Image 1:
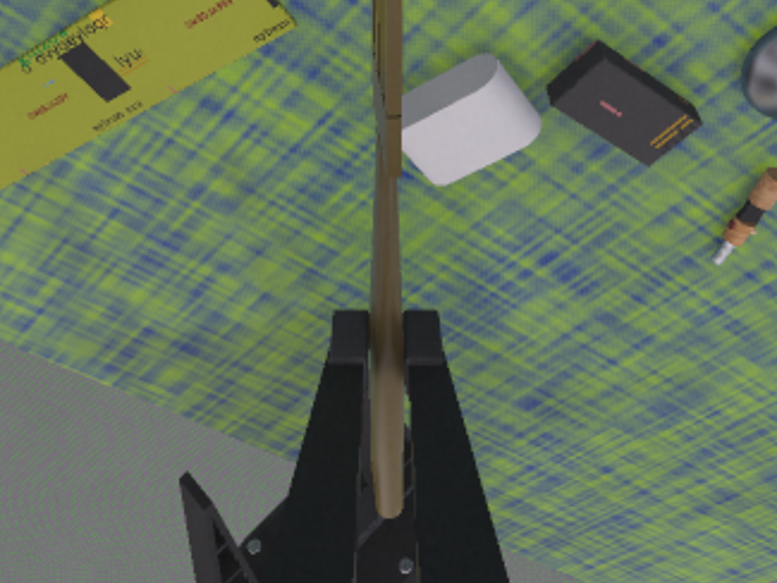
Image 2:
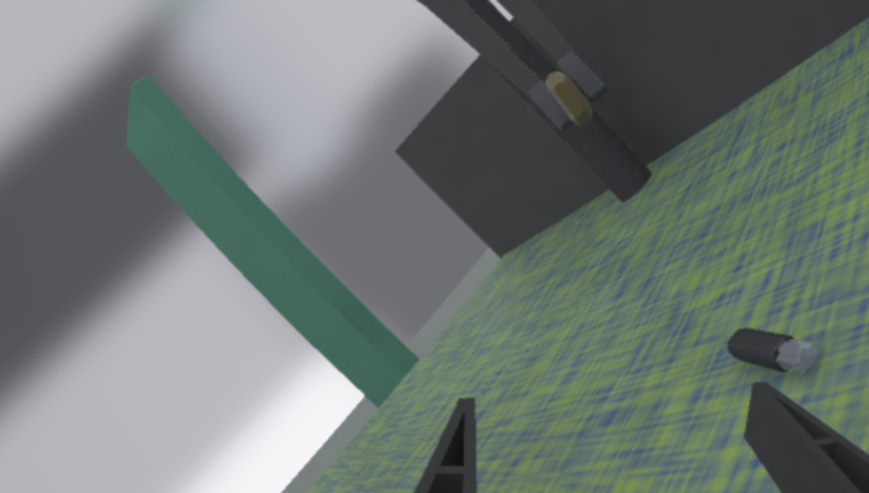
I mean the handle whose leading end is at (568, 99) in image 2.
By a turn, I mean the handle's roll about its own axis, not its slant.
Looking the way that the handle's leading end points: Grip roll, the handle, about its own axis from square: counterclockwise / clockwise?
Counterclockwise
